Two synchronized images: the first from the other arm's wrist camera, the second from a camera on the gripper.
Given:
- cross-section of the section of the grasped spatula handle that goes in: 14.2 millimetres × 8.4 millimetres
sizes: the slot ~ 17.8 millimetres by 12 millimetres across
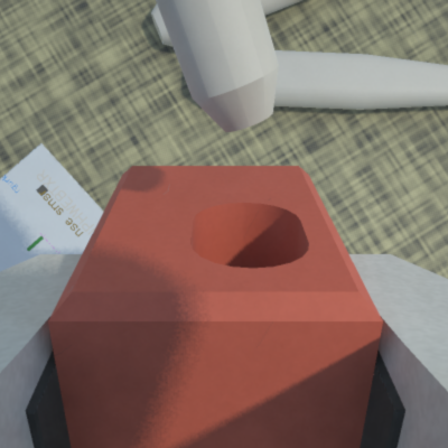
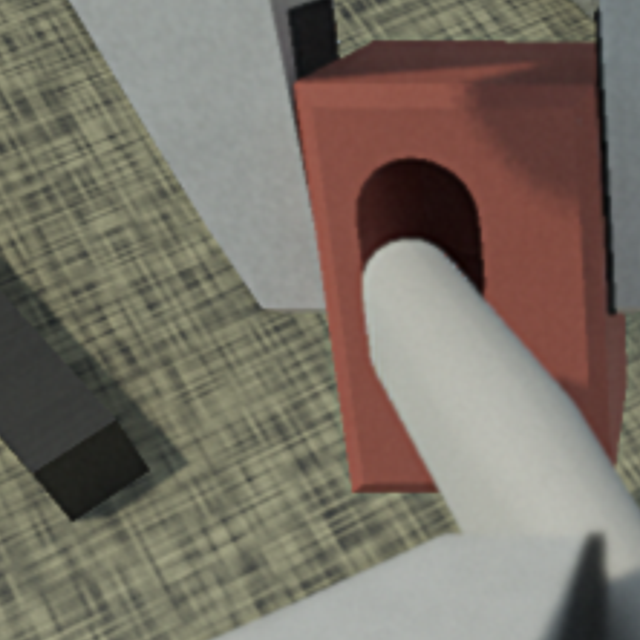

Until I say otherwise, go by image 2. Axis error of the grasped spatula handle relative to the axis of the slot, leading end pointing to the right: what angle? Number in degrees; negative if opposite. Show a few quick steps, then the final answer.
Leading end at (406, 307)
50 mm back along its center line: (549, 518)
If it were straight, that would be at (255, 537)
The difference has a component of 283.7 px to the right
At about 16.21 px/mm, that's 283.7 / 16.21 = 17.5 mm
Its back end leans asin(17.5 / 50) = 20° that way, so its leading end points to the left
Answer: -20
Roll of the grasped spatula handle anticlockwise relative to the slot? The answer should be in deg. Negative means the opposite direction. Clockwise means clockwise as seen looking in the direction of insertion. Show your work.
Across its leading end, its midline runs from (378, 310) to (434, 304)
Matched to the slot, that would run from (378, 310) to (434, 304)
So it's rolled about 0°
Answer: 0
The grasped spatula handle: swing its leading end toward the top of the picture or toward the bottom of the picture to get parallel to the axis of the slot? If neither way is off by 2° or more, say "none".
none
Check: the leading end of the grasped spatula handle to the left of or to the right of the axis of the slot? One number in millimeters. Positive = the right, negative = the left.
0.3
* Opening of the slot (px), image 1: (248, 231)
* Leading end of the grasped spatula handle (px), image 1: (247, 117)
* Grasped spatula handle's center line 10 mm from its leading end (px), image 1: (212, 11)
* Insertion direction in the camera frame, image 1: [0.00, 0.86, 0.50]
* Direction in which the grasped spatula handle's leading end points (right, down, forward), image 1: [0.35, 0.81, 0.47]
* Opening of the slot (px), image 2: (421, 250)
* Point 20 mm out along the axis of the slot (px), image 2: (380, 307)
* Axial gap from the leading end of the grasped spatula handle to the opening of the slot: 11.2 mm
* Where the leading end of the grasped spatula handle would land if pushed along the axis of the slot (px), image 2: (427, 276)
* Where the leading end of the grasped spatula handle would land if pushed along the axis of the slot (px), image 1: (244, 222)
